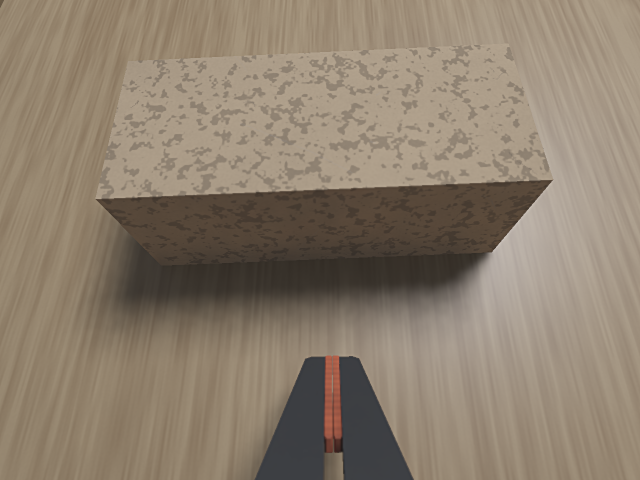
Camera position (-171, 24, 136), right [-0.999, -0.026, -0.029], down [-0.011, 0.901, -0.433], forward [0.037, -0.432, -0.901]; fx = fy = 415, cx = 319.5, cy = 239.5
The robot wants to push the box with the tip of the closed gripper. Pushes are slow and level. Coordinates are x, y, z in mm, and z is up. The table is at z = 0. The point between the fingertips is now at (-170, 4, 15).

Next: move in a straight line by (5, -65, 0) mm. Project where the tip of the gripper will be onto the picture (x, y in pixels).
(321, 172)

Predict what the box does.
It slides along with almost no turn.

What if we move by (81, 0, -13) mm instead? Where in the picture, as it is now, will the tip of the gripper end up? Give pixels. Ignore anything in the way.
(79, 363)

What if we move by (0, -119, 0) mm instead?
(336, 62)
